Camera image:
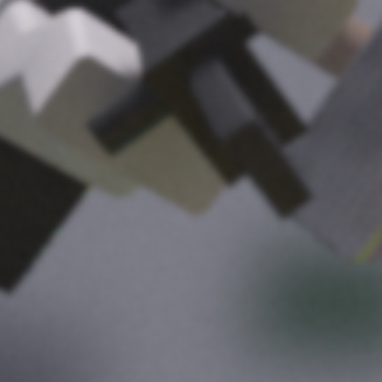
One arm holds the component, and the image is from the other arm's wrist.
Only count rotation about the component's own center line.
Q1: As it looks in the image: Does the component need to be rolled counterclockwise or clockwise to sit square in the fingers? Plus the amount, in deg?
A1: 19° counterclockwise

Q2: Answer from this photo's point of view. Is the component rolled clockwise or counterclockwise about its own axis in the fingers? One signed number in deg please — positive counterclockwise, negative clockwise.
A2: -19

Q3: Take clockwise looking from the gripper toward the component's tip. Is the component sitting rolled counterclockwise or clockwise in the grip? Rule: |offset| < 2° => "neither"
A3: Counterclockwise
